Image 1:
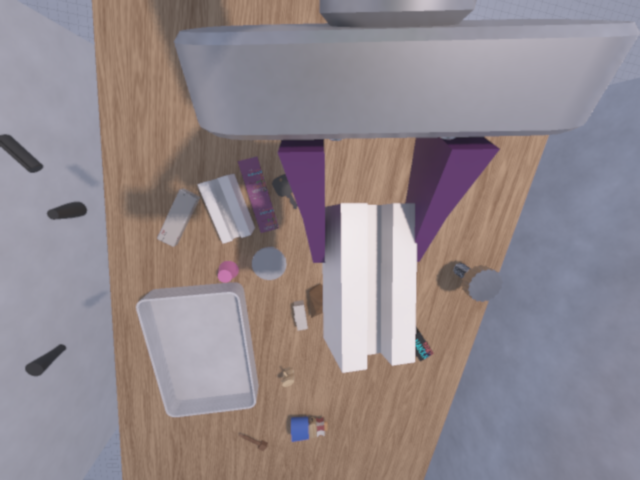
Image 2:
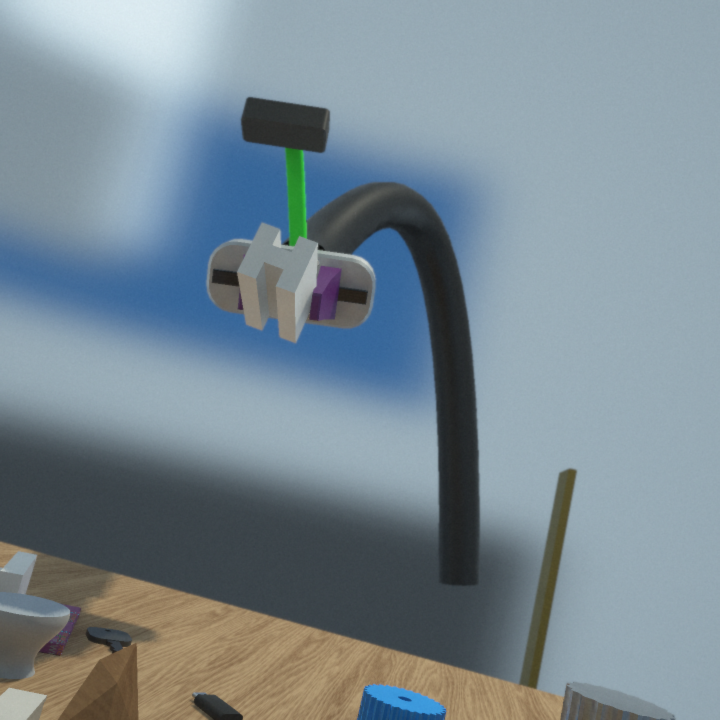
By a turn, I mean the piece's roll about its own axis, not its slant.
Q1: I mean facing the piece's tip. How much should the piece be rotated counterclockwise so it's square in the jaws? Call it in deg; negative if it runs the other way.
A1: 13
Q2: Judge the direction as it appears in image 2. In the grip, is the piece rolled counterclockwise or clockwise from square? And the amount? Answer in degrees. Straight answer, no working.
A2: Clockwise, 13°
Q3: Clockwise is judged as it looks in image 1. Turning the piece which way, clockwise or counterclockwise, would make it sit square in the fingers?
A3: Clockwise
